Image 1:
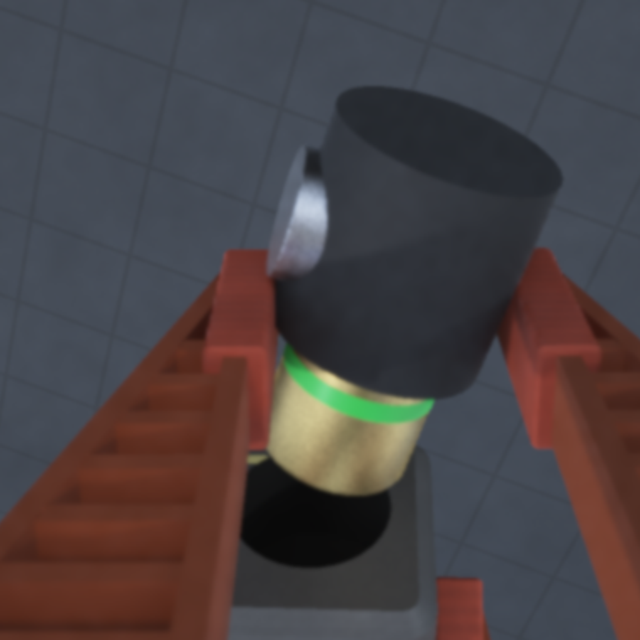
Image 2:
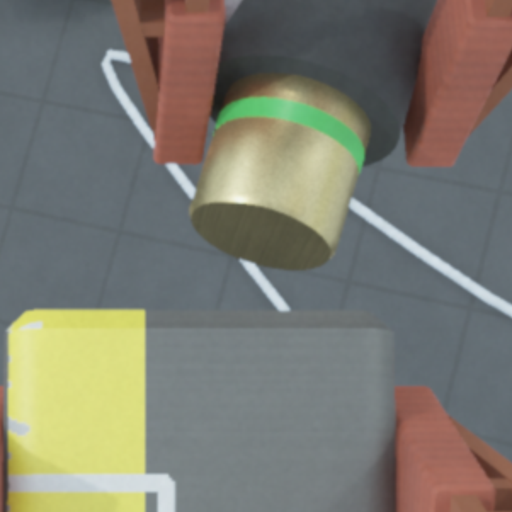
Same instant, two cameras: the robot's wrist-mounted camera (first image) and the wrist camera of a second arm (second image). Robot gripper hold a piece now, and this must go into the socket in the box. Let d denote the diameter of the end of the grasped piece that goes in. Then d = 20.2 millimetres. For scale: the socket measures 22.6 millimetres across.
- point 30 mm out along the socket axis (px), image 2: (237, 111)
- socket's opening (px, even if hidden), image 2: (238, 333)
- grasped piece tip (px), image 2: (260, 237)
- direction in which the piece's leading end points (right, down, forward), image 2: [-0.30, 0.93, -0.22]
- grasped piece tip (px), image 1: (330, 447)
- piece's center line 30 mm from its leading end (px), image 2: (320, 42)
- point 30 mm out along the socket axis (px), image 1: (307, 339)
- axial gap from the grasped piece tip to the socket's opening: 13 mm
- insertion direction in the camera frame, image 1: [0.01, 0.80, 0.60]
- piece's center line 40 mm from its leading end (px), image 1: (433, 182)
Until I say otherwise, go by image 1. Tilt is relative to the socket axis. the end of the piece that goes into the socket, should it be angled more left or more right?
right
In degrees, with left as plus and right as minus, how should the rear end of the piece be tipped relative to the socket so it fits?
+18°
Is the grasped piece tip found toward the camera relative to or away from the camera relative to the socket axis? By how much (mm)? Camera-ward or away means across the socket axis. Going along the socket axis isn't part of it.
toward, 1 mm
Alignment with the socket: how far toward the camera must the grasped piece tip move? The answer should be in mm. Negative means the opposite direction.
-1
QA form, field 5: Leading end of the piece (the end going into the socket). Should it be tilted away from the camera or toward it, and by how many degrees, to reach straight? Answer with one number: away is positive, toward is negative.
9°
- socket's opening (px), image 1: (310, 505)
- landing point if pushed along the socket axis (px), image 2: (261, 331)
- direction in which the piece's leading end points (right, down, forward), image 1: [-0.30, 0.84, 0.45]
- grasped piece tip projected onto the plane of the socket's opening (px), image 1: (330, 512)
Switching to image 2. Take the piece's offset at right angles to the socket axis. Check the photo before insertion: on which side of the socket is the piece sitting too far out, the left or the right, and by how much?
The right, 3 mm
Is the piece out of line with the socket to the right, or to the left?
right
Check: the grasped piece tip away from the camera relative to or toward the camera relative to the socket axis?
toward
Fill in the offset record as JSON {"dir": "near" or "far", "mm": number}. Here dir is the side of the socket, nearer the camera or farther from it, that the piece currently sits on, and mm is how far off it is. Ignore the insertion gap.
{"dir": "near", "mm": 1}
